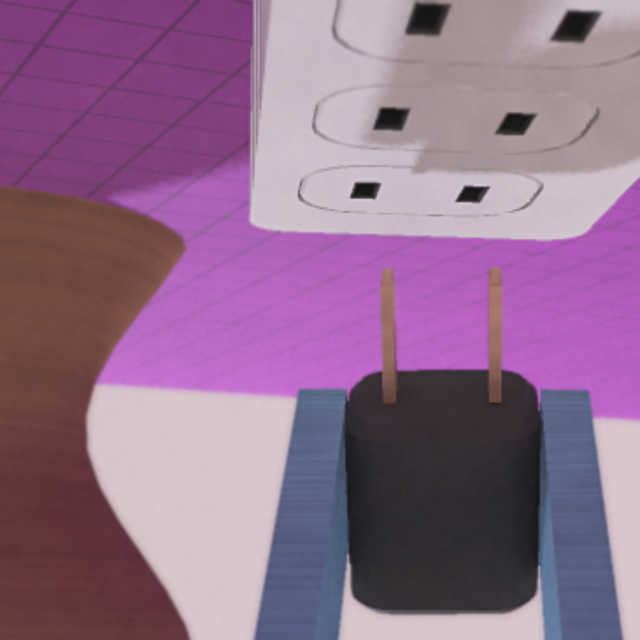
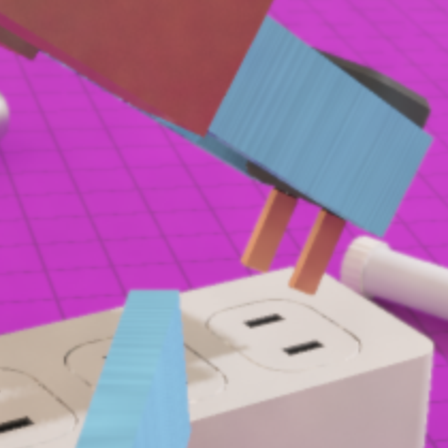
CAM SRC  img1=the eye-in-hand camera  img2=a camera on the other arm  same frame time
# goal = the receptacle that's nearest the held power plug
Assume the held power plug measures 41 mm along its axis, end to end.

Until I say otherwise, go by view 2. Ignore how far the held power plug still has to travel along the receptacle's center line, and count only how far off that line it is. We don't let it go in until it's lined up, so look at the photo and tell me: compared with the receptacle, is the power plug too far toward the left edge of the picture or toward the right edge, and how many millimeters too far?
Toward the left edge, 1.7 mm

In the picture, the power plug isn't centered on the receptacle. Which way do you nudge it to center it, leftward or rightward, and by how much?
Rightward, 1.7 mm

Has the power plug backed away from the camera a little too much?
Yes

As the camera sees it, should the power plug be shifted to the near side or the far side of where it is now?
the near side

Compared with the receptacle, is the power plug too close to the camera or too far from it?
Too far

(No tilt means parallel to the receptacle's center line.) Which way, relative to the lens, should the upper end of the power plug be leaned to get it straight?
Toward the lens

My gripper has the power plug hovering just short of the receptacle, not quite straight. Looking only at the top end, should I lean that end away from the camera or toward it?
Toward the camera.

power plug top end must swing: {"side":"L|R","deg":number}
{"side":"L","deg":21}
